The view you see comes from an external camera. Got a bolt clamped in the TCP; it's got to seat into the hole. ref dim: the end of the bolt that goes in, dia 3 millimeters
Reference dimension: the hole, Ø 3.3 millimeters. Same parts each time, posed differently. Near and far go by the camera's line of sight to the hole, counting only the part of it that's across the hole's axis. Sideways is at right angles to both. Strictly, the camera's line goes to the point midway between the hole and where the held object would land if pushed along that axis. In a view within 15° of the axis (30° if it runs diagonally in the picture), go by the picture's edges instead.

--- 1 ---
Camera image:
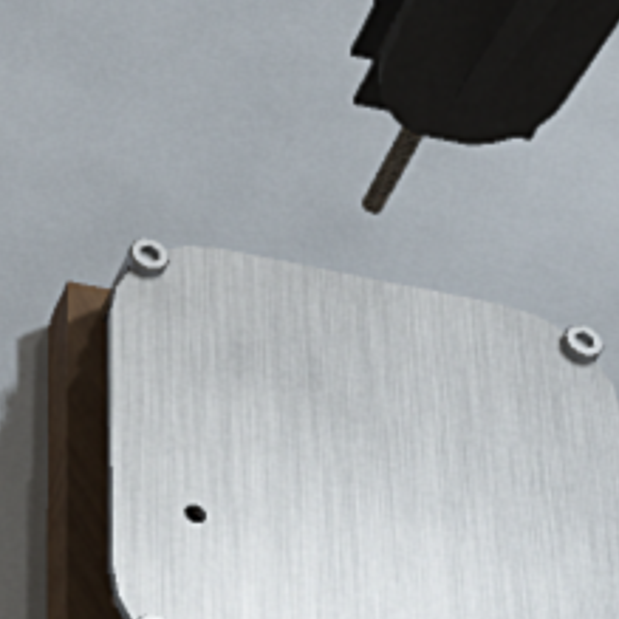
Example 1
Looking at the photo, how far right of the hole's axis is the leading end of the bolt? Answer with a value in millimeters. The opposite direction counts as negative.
1.0
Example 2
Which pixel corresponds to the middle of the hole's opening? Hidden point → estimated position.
(195,513)
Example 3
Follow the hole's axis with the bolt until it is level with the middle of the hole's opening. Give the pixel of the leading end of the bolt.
(202,516)
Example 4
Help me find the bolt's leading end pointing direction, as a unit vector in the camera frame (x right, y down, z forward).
[-0.19, 0.65, 0.73]

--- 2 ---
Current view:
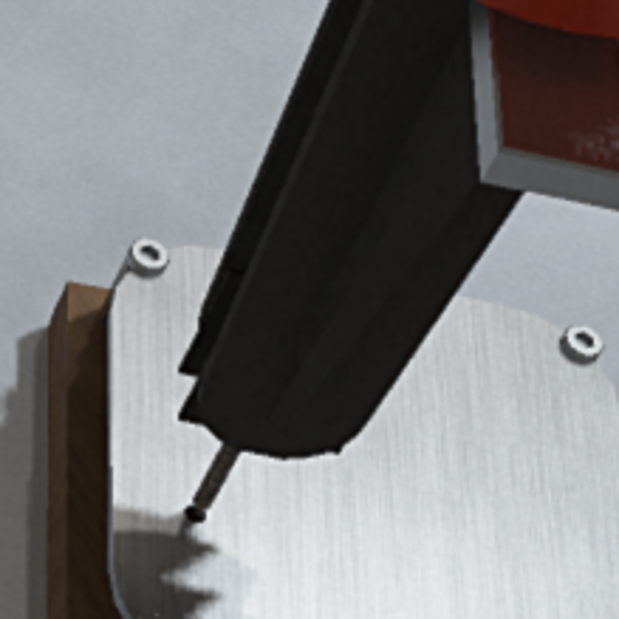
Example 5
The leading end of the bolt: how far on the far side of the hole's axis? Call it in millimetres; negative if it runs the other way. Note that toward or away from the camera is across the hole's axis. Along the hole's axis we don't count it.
0.1
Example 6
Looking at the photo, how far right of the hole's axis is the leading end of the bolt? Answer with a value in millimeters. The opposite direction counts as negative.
0.1
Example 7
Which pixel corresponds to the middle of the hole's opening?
(195,513)
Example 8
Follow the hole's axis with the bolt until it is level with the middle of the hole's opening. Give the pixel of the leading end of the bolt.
(196,513)
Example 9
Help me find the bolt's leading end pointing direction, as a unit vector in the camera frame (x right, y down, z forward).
[-0.19, 0.65, 0.73]

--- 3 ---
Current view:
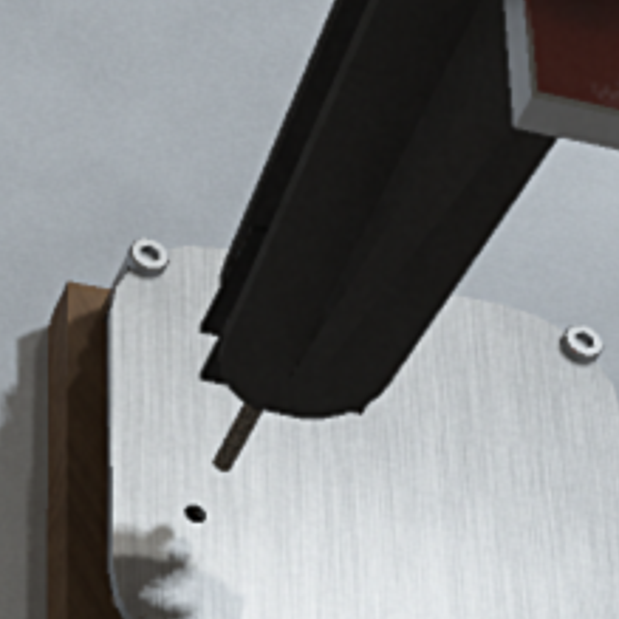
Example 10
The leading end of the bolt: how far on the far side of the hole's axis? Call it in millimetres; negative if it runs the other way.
0.0
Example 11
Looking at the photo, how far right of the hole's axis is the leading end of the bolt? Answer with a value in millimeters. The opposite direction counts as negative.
0.0
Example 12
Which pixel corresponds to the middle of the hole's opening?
(195,513)
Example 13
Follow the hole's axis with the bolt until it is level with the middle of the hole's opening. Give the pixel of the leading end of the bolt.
(195,513)
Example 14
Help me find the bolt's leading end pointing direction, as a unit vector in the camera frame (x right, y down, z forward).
[-0.19, 0.65, 0.73]

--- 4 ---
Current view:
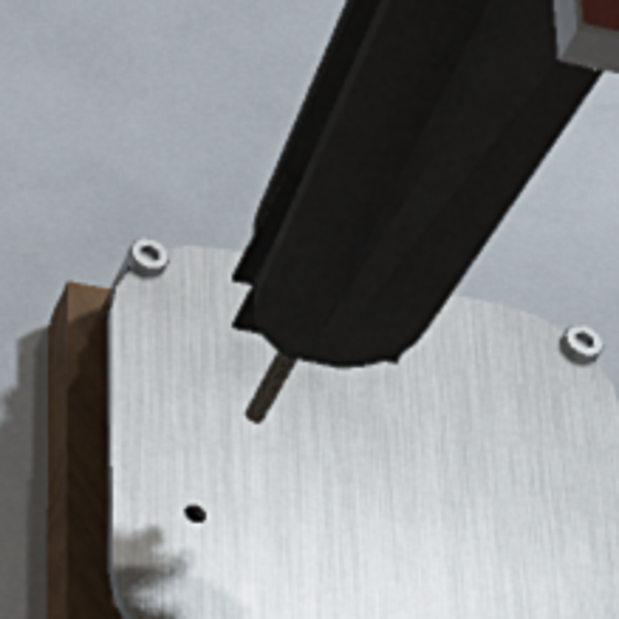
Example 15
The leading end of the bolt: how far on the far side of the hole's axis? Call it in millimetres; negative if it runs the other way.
3.1
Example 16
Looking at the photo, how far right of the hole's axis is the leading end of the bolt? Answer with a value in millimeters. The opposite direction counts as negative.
0.7
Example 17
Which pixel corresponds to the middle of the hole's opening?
(195,513)
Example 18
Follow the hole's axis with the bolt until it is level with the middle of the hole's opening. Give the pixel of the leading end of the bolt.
(207,501)
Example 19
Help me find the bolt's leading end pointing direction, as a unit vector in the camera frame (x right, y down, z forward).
[-0.19, 0.65, 0.73]
